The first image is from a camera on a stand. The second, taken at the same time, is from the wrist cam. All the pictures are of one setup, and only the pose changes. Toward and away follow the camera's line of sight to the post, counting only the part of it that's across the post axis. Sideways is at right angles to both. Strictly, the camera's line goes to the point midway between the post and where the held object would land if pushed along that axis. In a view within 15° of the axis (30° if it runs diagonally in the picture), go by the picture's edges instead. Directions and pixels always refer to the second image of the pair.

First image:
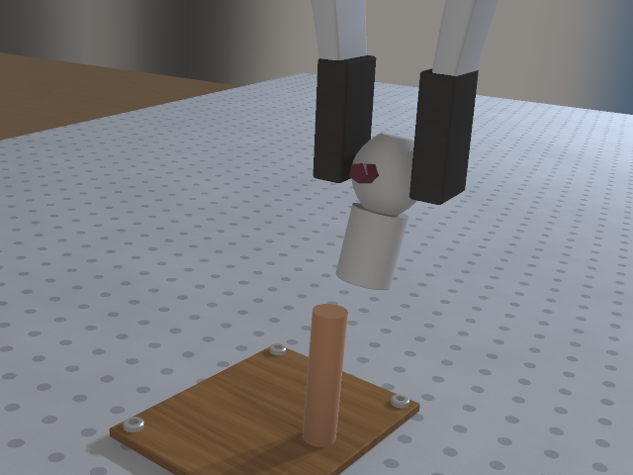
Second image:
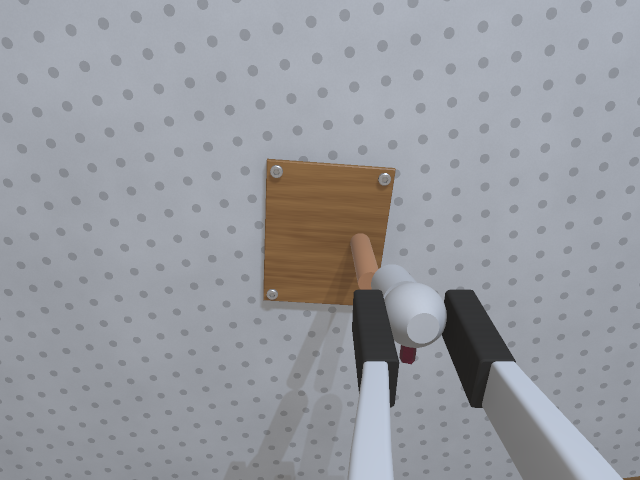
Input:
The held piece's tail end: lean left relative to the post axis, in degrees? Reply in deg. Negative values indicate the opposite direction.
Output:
-6
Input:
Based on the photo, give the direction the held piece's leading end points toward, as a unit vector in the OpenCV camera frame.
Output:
[-0.07, -0.23, 0.97]

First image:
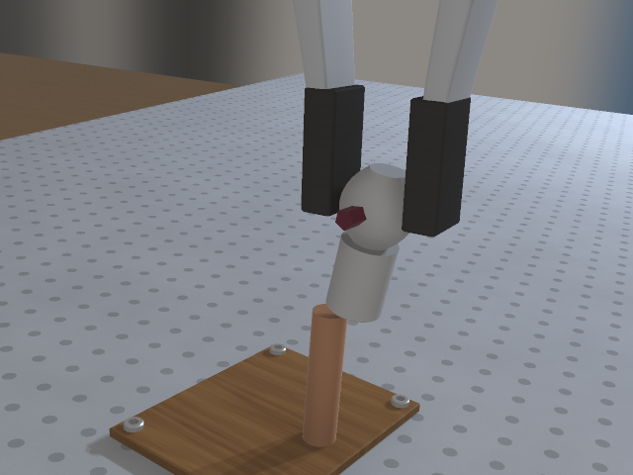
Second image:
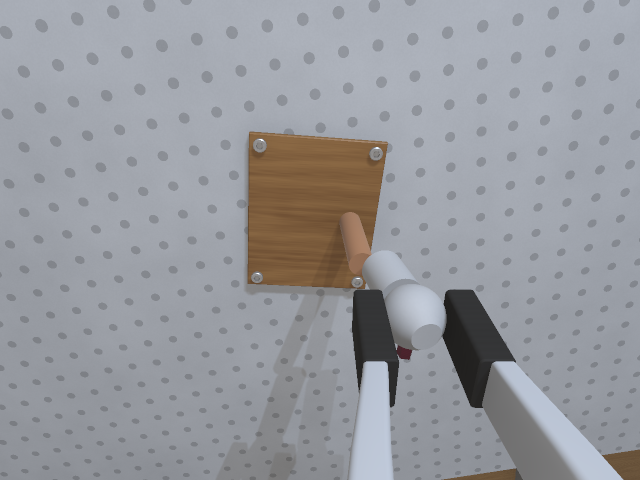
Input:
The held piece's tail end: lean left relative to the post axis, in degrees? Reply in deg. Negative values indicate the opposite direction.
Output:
-8
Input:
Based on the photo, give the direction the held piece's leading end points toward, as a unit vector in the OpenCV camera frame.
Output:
[-0.21, -0.45, 0.87]

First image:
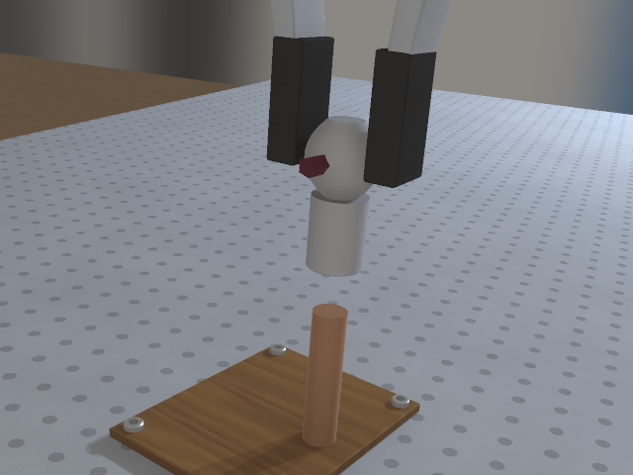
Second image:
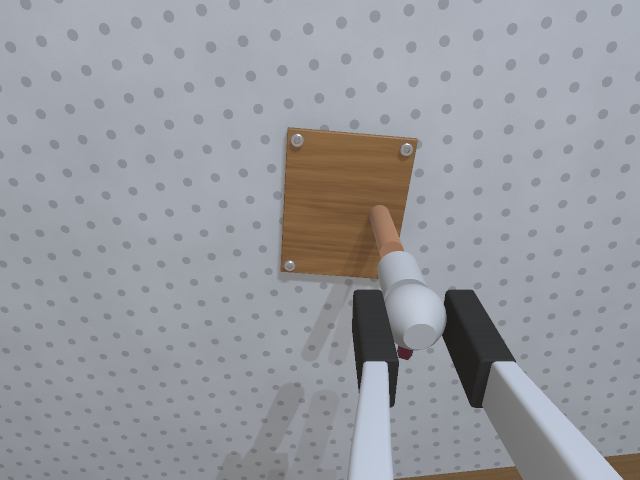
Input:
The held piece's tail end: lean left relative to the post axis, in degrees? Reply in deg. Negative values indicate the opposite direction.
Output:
0
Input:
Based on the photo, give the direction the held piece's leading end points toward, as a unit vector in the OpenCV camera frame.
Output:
[0.00, -0.44, 0.90]

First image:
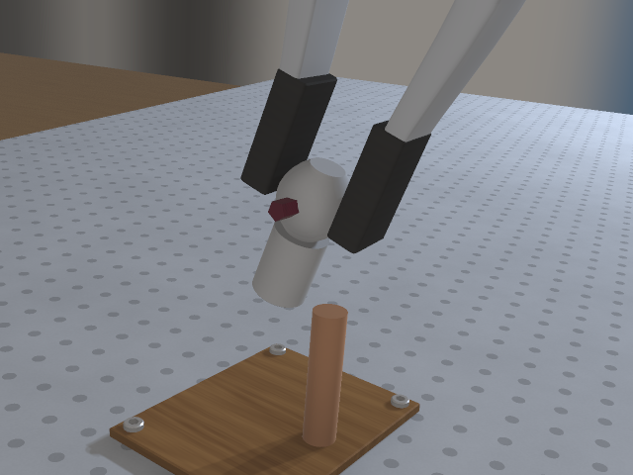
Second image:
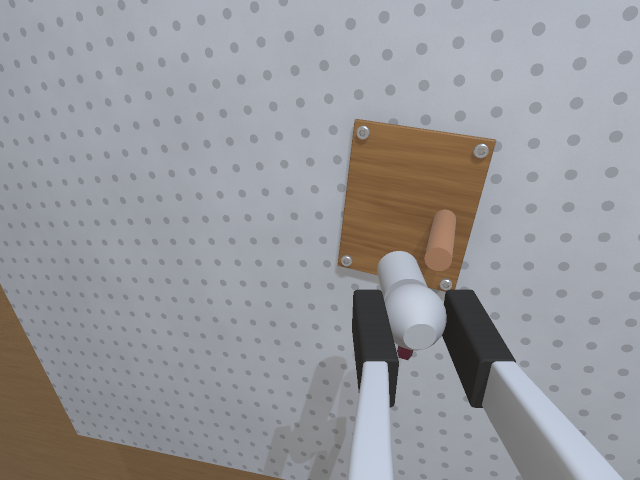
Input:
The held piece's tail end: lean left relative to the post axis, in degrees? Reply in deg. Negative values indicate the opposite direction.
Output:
-19
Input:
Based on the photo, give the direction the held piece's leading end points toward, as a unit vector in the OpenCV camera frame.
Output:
[0.00, -0.44, 0.90]

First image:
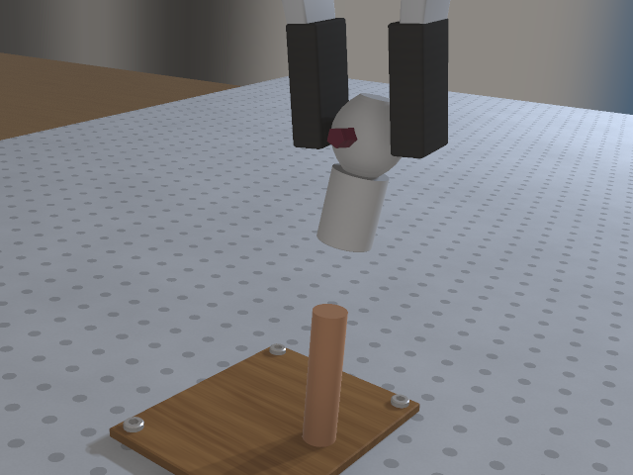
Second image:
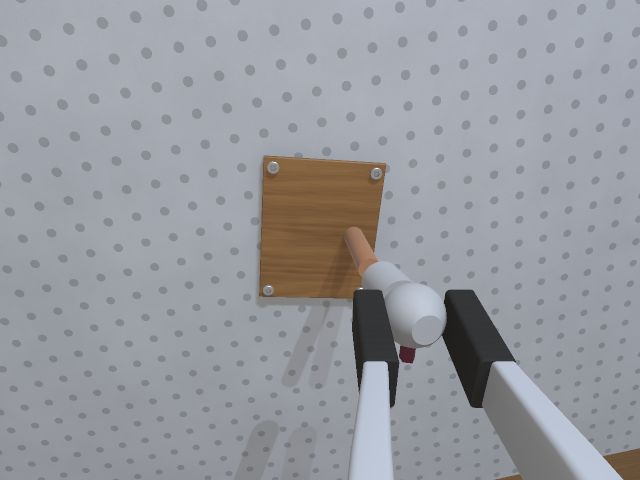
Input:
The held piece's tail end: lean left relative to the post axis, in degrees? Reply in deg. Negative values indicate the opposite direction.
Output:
-8
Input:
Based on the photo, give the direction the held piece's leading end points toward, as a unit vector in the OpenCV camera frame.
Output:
[-0.21, -0.28, 0.94]

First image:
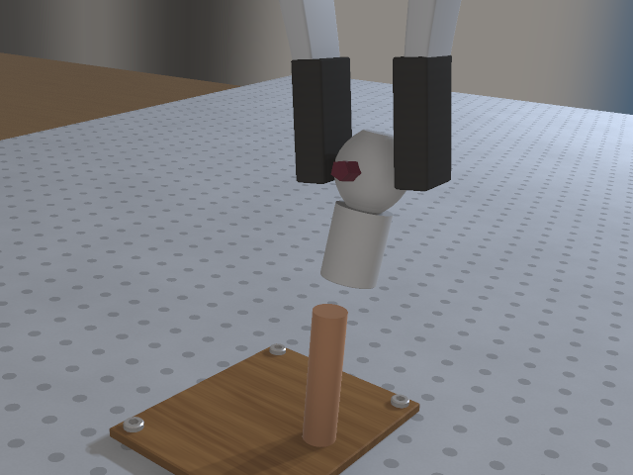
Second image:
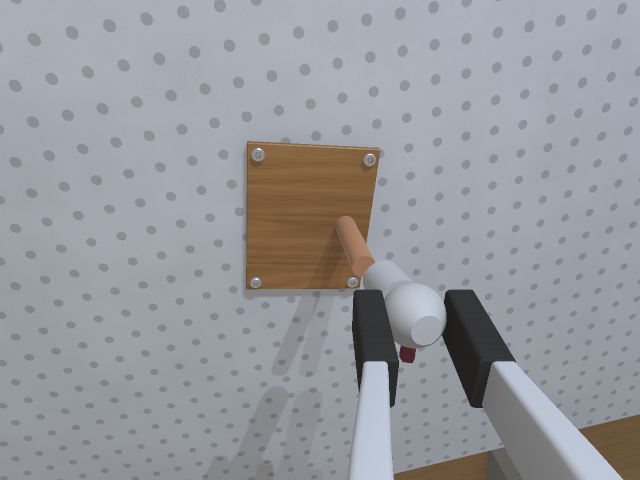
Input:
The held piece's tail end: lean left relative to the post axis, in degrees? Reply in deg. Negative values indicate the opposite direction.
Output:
-7
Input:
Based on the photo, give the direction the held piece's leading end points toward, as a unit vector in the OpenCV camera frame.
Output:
[-0.19, -0.29, 0.94]
